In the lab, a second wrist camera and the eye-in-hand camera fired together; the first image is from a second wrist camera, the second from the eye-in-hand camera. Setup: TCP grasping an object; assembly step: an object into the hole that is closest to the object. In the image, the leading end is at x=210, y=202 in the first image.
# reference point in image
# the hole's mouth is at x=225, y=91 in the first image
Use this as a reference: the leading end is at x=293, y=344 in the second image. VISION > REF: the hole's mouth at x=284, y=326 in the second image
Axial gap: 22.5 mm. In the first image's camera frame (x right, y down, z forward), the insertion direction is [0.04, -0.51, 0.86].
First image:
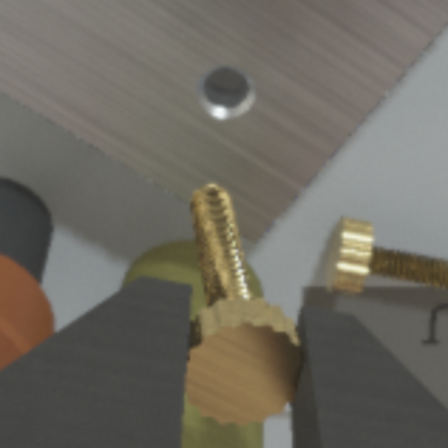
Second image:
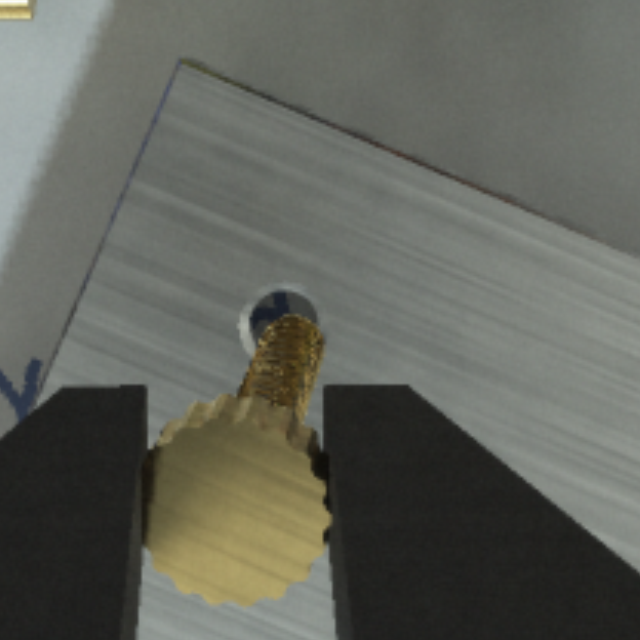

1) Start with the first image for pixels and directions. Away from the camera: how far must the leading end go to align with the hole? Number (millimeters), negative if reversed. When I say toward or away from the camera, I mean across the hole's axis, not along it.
-2.9
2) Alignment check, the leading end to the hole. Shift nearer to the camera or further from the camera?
nearer
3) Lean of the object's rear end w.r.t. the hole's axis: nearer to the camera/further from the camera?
nearer
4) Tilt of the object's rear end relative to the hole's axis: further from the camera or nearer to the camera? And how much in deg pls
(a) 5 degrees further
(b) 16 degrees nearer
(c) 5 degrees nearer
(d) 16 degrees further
c
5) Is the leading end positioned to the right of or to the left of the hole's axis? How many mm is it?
0.4 mm left
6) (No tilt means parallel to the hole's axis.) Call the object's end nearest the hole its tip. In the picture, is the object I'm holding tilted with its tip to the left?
Yes
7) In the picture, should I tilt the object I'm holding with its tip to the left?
No
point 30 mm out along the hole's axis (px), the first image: x=212, y=217
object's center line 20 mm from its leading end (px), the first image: x=228, y=294
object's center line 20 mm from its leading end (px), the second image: x=260, y=434
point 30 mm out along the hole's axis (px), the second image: x=294, y=405
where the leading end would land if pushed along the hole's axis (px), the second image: x=285, y=293
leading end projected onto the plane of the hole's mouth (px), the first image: x=220, y=110
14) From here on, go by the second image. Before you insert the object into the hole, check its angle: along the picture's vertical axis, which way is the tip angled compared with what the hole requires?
Up
